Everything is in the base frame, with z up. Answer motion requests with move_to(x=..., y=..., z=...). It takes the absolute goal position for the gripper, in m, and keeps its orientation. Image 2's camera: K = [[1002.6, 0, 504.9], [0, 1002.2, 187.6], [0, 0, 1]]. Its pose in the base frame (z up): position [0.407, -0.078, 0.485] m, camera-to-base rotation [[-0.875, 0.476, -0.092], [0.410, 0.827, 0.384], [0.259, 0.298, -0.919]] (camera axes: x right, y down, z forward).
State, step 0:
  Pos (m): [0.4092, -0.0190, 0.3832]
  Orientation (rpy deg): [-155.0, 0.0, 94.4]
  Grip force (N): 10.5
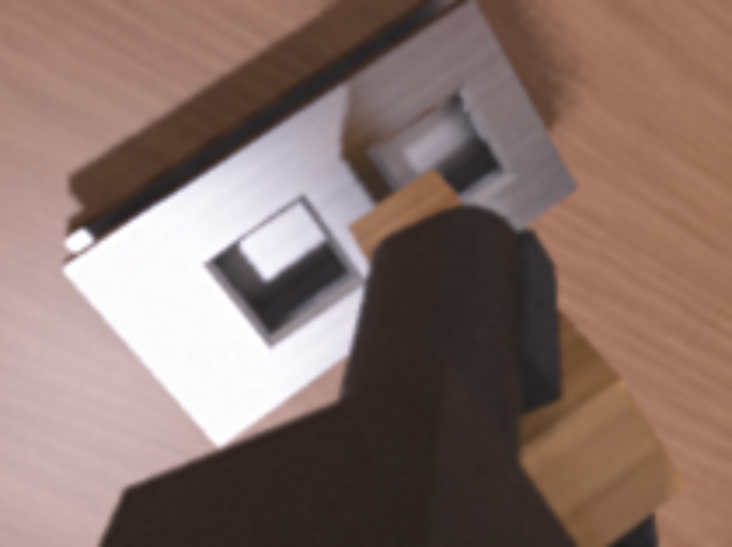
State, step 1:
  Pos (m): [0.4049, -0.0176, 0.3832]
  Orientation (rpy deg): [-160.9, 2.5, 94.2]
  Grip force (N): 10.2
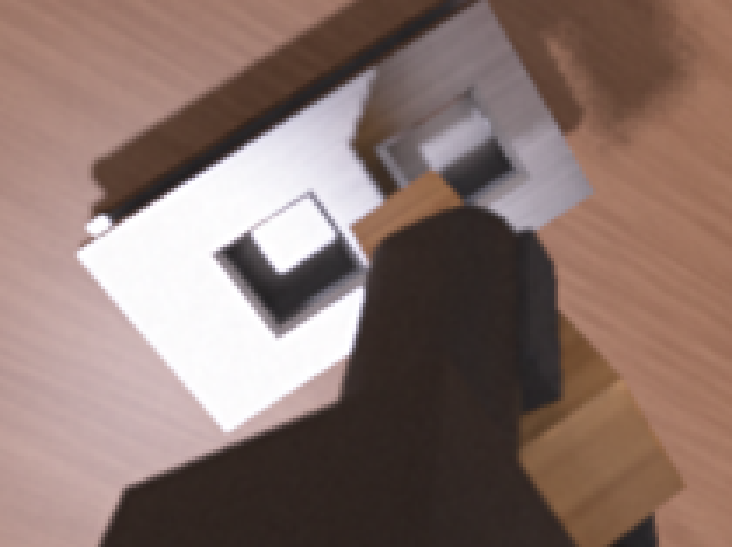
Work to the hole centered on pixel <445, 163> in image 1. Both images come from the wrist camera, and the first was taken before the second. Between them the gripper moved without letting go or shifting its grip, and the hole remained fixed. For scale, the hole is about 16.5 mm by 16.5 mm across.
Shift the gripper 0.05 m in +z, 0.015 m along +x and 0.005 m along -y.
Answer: move_to(x=0.4199, y=-0.0226, z=0.4332)
